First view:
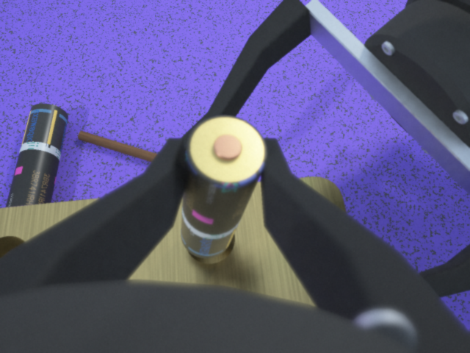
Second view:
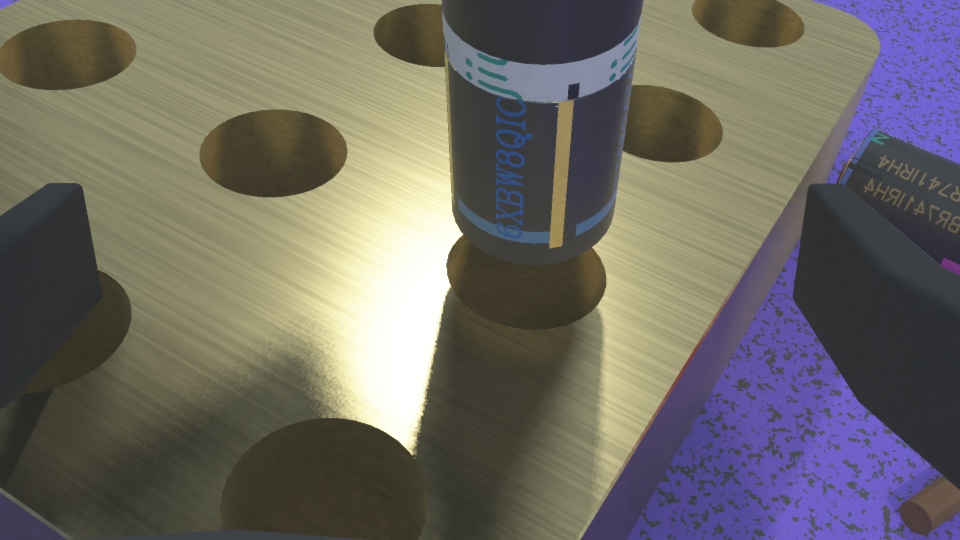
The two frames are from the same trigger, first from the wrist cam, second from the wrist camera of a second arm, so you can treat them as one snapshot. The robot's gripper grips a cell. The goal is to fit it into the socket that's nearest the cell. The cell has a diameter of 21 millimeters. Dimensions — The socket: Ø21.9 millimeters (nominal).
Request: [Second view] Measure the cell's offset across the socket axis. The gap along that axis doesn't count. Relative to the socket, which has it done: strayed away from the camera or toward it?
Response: away
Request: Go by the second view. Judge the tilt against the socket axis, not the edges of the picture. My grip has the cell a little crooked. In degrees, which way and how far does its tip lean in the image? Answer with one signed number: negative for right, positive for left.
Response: -4°
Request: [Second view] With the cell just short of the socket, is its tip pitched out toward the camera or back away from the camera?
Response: Back away from the camera
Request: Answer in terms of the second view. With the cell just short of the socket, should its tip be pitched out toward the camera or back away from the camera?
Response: Out toward the camera
